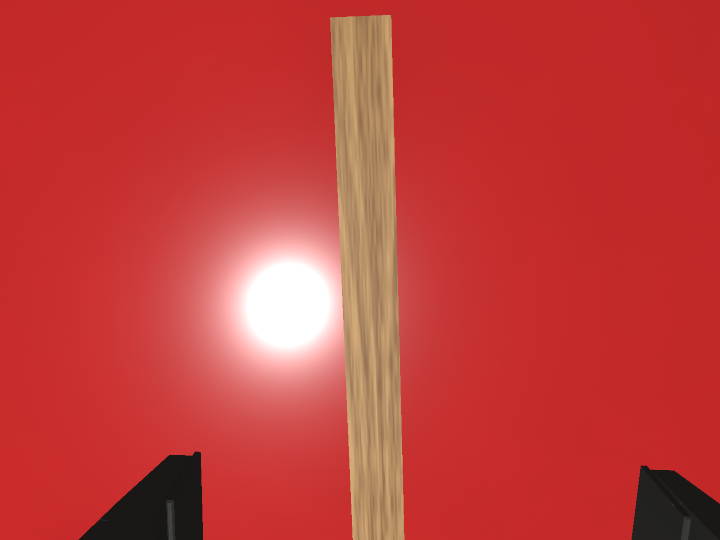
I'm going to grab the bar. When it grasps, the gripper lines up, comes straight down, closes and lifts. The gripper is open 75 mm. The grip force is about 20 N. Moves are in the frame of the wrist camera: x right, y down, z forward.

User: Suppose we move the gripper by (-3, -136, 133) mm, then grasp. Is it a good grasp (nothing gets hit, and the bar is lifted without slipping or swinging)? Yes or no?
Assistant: Yes

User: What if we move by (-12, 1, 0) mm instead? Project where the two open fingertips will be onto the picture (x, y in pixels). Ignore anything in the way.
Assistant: (135, 505) and (566, 519)

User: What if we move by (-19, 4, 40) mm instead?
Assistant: (168, 452) and (480, 461)

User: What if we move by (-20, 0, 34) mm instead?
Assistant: (150, 443) and (478, 453)

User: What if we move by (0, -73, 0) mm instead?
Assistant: (202, 78) and (634, 88)

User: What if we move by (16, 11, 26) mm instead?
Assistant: (306, 504) and (653, 515)

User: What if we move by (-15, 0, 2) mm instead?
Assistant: (117, 494) and (542, 507)

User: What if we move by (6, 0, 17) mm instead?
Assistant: (252, 466) and (625, 478)
